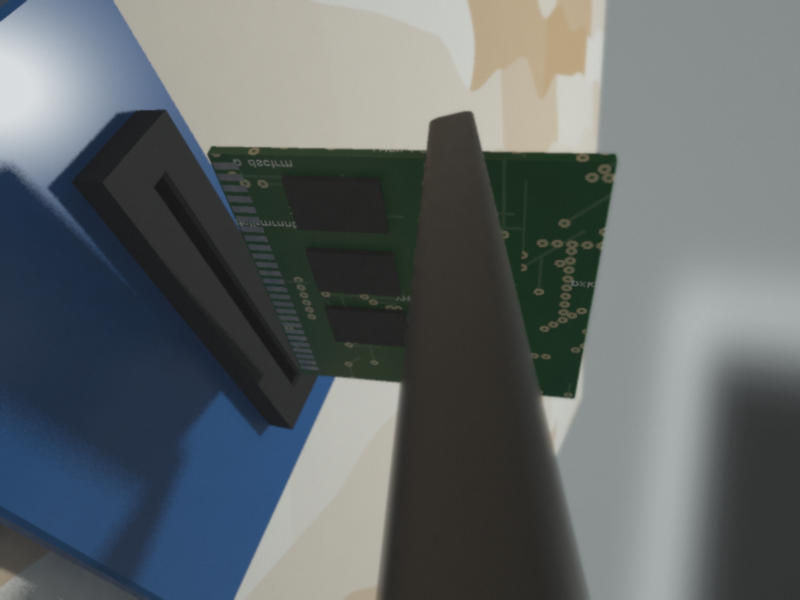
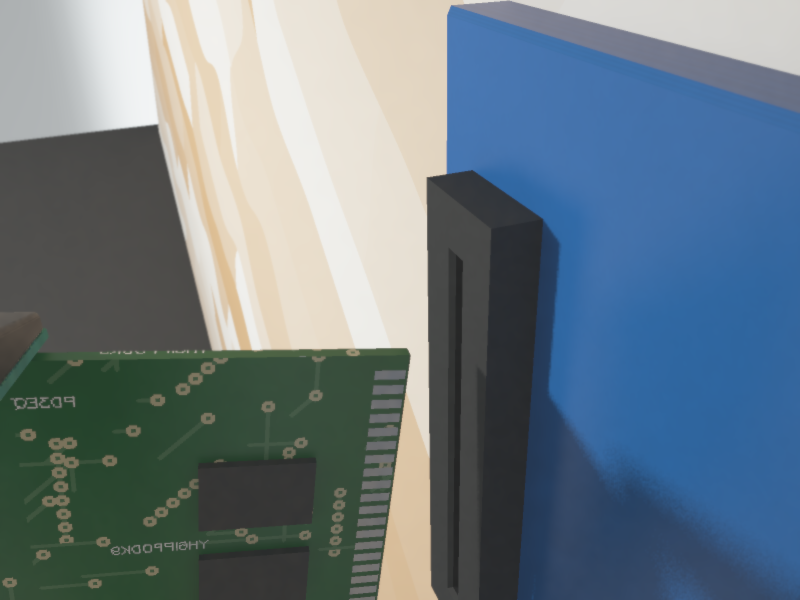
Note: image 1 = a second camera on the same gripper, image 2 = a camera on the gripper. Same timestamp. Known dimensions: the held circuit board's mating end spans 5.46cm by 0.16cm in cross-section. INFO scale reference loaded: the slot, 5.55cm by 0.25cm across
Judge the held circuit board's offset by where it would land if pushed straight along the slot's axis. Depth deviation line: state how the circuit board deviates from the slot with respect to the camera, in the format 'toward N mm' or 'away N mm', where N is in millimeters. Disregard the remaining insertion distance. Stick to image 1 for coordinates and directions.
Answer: toward 8.1 mm
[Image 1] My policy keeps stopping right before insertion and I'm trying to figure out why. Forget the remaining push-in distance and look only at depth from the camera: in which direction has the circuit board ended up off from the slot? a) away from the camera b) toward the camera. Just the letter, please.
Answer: b
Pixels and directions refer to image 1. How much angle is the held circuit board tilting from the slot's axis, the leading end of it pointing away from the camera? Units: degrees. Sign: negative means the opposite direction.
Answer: -12
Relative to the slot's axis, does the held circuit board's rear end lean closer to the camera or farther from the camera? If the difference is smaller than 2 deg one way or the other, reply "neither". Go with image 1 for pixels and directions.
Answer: farther
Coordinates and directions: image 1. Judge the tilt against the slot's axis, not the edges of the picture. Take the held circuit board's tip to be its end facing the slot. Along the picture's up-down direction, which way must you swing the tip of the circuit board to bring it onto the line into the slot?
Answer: Upward
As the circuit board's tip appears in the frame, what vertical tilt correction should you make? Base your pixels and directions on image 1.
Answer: Tip tilted up
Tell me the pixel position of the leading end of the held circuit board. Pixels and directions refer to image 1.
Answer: [264, 281]
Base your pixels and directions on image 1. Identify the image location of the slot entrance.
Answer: [240, 297]
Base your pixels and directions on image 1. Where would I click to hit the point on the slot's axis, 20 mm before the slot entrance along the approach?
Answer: [334, 308]
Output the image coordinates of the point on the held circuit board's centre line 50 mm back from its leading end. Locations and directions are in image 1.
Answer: [575, 301]
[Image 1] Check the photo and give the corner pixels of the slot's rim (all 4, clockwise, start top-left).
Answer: [165, 176], [298, 374], [294, 384], [157, 187]
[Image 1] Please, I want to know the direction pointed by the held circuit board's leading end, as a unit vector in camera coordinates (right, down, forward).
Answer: [-0.98, -0.06, 0.20]
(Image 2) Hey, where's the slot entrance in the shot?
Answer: [453, 449]
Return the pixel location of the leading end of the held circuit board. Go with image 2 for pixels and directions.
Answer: [385, 531]
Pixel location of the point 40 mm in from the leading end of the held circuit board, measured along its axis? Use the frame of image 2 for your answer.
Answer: [51, 557]
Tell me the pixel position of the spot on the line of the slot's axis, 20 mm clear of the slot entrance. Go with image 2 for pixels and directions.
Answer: [306, 491]
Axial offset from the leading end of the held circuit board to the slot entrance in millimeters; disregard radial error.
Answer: 10.8 mm
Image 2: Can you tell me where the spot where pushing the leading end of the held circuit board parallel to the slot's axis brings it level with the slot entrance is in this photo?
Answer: [460, 508]
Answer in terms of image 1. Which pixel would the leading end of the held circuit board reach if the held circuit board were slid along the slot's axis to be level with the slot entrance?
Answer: [213, 276]
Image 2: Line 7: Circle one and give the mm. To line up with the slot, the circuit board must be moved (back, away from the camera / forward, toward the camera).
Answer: Forward, toward the camera, 4.3 mm
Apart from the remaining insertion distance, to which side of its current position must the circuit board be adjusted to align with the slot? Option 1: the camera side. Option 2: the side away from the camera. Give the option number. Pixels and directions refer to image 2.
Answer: 1
